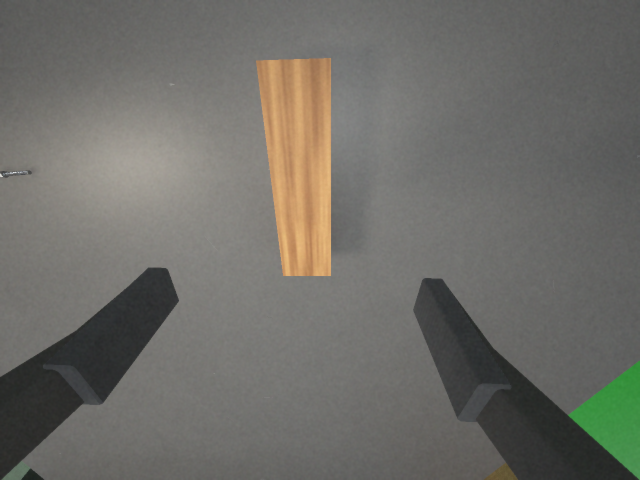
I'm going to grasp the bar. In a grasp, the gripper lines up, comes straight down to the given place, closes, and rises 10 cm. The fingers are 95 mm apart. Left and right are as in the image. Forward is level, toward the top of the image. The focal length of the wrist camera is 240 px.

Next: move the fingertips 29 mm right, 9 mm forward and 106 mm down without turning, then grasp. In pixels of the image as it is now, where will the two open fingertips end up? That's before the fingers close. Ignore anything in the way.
(286, 183) and (413, 188)

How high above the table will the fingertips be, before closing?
8 mm

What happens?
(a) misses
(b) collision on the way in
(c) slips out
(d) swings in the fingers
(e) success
b

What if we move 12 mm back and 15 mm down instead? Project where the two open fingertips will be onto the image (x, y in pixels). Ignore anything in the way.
(199, 282) and (401, 290)

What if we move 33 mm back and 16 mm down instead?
(210, 312) and (394, 320)

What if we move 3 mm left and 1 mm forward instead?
(166, 283) and (410, 293)

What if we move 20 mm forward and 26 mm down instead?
(192, 213) and (407, 220)

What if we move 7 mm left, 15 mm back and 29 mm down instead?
(201, 270) and (380, 277)

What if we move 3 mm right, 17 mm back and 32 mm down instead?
(221, 270) and (396, 277)

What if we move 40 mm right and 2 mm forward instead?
(276, 282) and (525, 292)
